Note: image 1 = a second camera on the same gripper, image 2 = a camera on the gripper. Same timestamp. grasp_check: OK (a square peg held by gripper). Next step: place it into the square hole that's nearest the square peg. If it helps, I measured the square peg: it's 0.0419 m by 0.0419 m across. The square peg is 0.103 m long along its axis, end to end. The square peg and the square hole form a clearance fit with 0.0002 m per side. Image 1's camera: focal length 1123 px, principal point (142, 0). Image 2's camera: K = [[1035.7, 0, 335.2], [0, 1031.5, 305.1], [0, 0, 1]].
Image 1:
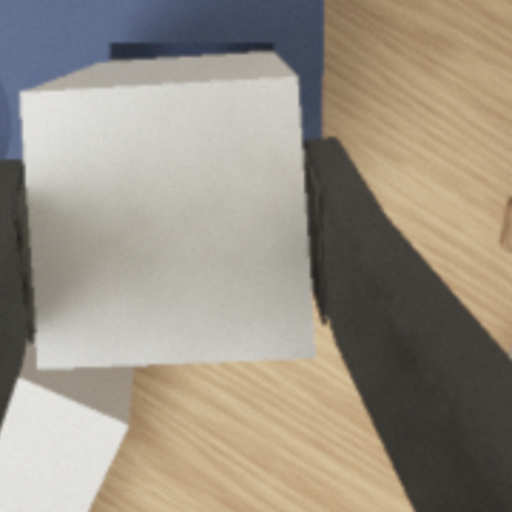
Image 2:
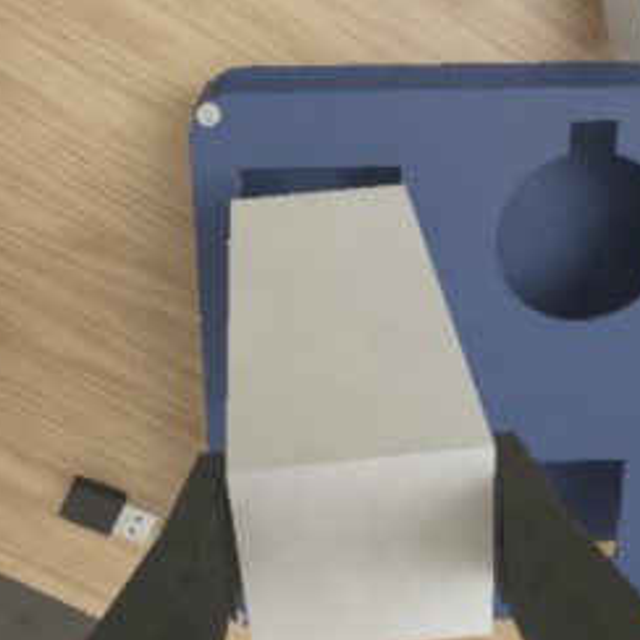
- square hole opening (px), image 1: (191, 122)
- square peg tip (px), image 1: (192, 143)
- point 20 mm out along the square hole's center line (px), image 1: (192, 142)
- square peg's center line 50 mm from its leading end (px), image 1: (182, 173)
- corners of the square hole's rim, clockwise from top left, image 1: (109, 42), (274, 42), (272, 201), (111, 200)
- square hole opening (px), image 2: (321, 243)
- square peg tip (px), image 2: (323, 268)
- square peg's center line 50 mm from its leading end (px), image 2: (340, 380)
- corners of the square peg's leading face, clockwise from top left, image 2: (230, 200), (404, 184), (409, 331), (249, 346)
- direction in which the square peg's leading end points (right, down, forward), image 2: [-0.08, -0.50, 0.86]
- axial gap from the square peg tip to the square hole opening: 2.05 cm
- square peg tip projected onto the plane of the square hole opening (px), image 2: (322, 243)
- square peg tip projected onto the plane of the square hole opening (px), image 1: (191, 122)

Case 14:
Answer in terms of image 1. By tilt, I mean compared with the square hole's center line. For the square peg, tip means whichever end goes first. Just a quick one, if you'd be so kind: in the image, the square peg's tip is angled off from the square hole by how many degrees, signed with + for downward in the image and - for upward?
+8°

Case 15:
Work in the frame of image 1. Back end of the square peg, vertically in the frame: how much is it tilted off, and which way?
8°, up

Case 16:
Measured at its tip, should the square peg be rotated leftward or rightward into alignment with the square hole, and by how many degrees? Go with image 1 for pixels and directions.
Leftward, 3°

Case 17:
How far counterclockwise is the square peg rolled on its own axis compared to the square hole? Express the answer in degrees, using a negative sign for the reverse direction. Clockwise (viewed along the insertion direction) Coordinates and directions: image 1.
+4

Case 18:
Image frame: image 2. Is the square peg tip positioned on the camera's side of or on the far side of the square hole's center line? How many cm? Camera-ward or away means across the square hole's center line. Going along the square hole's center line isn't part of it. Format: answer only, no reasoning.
camera's side, 0.01 cm
